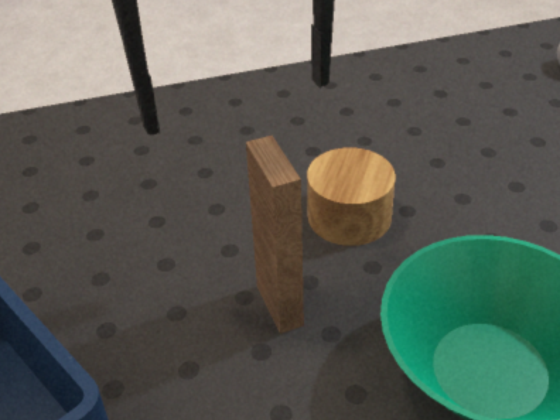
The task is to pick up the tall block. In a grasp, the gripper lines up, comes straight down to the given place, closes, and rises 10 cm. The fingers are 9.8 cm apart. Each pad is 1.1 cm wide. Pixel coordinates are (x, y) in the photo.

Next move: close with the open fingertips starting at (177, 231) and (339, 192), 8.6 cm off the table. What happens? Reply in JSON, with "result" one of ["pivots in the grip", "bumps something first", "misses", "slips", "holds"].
{"result": "holds"}
